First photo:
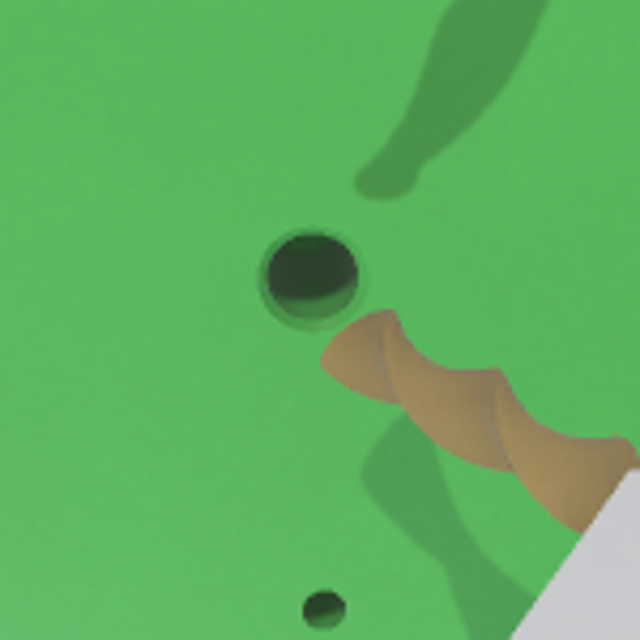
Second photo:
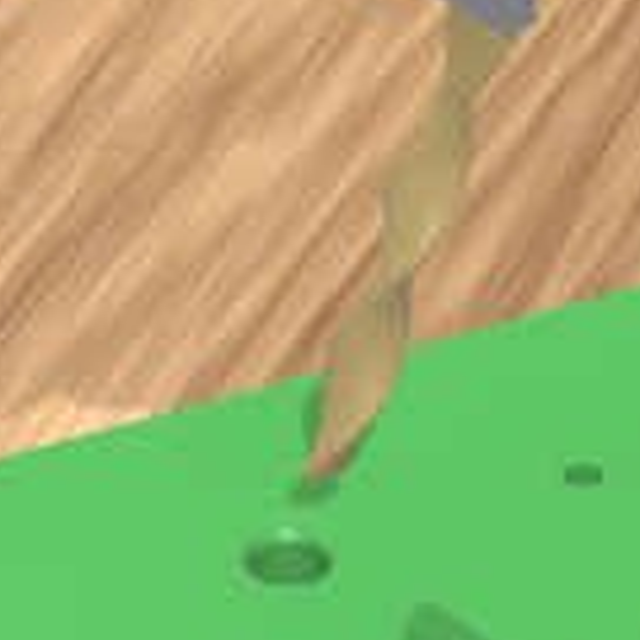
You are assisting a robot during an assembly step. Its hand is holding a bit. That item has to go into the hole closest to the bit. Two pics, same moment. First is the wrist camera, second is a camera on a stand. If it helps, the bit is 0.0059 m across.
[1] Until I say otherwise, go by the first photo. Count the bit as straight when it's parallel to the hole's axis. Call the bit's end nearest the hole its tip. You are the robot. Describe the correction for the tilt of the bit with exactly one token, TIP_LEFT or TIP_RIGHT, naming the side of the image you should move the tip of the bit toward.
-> TIP_RIGHT

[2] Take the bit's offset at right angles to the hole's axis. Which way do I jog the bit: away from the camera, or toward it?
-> toward

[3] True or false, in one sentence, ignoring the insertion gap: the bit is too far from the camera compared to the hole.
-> True, it is too far from the camera.

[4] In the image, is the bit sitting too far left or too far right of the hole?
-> Right

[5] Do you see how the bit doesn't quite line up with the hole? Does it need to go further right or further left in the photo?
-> It needs to go further left.

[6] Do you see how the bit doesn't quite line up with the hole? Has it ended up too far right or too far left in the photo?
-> It's ended up too far right.

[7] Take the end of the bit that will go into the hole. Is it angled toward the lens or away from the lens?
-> Toward the lens
